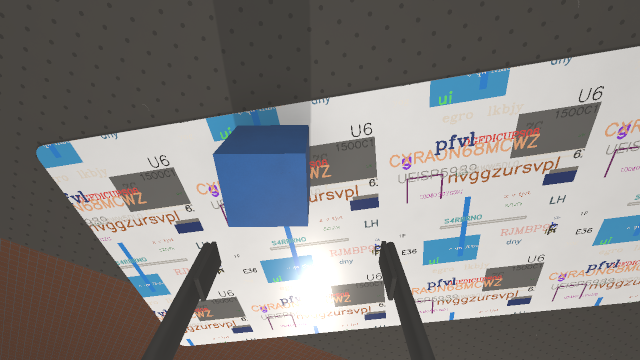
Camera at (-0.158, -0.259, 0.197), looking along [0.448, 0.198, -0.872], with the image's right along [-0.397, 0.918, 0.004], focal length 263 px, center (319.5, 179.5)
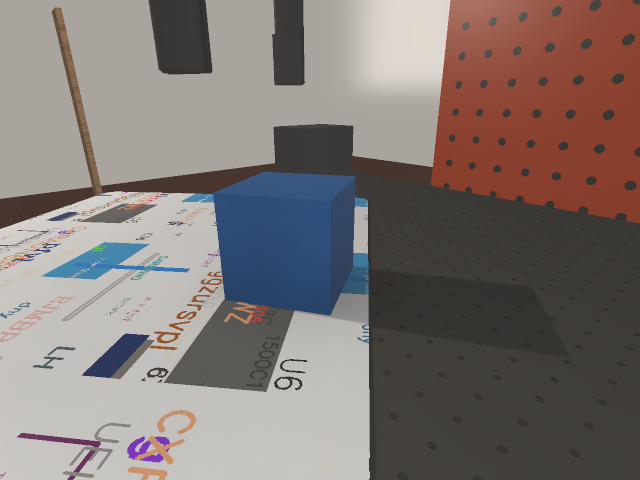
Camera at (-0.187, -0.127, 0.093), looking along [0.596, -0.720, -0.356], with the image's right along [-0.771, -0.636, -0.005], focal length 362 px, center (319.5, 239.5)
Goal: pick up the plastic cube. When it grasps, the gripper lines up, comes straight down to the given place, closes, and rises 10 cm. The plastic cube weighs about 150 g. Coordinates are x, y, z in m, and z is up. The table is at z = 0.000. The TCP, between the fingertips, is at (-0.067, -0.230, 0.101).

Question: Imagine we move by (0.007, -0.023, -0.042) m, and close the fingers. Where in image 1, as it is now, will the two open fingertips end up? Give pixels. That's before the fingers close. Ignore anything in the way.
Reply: (201, 200) and (328, 200)

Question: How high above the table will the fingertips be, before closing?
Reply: 0.059 m

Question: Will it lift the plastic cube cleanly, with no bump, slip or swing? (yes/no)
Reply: no

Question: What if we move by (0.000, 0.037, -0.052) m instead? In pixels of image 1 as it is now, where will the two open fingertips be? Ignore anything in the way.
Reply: (297, 213) and (411, 212)

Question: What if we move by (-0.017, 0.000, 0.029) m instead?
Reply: (203, 278) and (418, 277)
